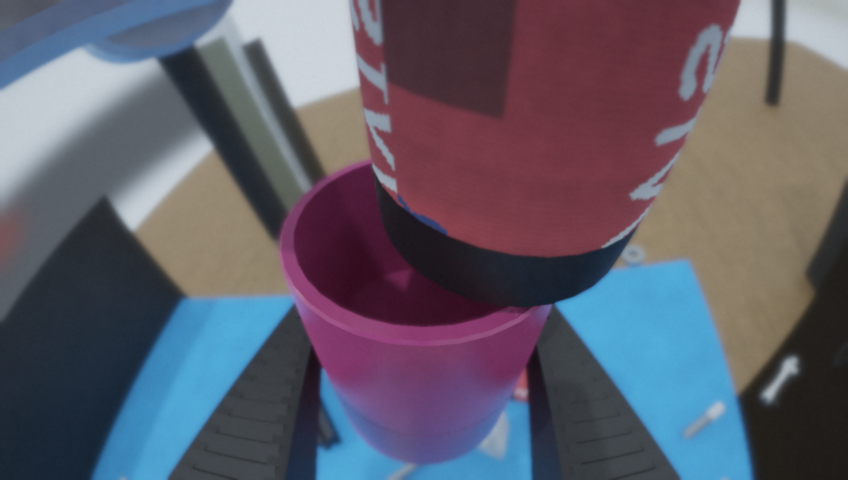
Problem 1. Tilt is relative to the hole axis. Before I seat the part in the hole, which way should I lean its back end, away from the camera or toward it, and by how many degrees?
Away from the camera, by 10.6 degrees.

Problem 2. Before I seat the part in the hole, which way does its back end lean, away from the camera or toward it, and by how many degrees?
Toward the camera, by 10.6 degrees.

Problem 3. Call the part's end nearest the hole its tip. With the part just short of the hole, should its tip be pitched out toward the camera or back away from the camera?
Out toward the camera

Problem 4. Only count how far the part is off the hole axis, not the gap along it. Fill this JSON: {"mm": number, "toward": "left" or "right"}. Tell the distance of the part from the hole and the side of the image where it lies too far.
{"mm": 11.1, "toward": "right"}

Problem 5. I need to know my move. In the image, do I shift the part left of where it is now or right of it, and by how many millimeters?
Left of it, 11.1 mm
